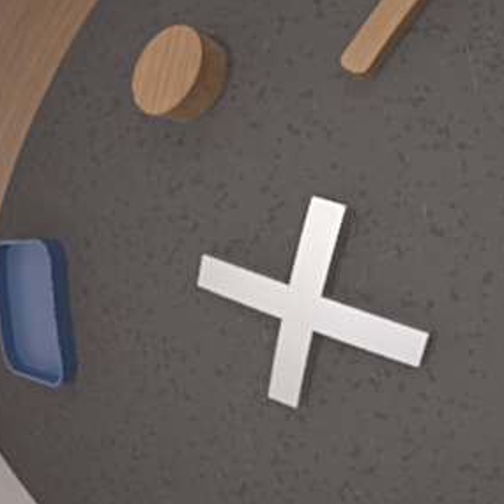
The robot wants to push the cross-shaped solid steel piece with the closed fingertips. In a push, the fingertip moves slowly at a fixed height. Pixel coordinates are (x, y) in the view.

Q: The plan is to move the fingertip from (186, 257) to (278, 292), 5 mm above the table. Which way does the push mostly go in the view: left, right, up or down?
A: right

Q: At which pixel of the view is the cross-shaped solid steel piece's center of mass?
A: (304, 306)

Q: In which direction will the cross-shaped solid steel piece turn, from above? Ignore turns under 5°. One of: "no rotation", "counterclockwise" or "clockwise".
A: no rotation
